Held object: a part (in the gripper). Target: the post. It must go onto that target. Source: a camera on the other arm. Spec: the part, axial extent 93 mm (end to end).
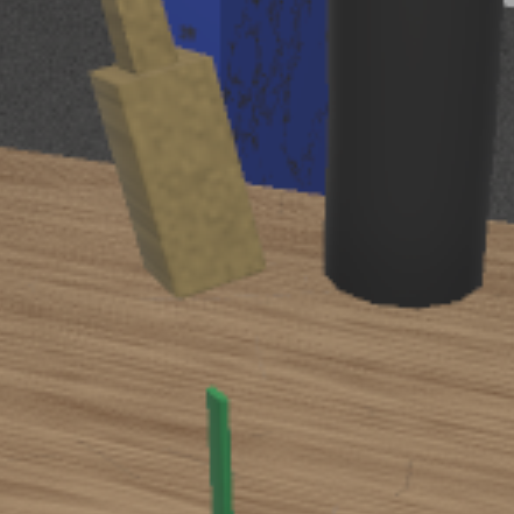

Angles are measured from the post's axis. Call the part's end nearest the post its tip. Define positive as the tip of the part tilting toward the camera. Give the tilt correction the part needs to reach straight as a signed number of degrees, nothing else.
5.3
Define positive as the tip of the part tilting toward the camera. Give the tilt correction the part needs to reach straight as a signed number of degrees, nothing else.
5.3
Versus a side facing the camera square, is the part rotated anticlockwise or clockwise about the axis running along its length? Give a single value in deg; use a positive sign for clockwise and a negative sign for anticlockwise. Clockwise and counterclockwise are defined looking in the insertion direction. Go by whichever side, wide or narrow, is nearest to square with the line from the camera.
-11.4
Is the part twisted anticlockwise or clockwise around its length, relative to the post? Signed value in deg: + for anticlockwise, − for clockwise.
-1.4
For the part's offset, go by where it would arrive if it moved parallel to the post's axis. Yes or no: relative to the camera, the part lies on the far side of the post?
No
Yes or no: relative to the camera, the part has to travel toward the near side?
No
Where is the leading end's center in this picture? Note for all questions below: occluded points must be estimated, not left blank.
(204,269)
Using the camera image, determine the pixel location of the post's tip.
(217,393)
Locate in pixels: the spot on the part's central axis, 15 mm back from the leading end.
(166,130)
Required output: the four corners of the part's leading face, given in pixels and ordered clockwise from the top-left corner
(143,269), (228,241), (269,270), (177,301)
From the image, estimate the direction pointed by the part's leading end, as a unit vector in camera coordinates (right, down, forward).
[0.24, 0.93, 0.27]
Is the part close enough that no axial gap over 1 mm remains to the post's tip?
no
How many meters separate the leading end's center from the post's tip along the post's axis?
0.017 m
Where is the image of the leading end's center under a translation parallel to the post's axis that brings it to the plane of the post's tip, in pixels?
(211,425)
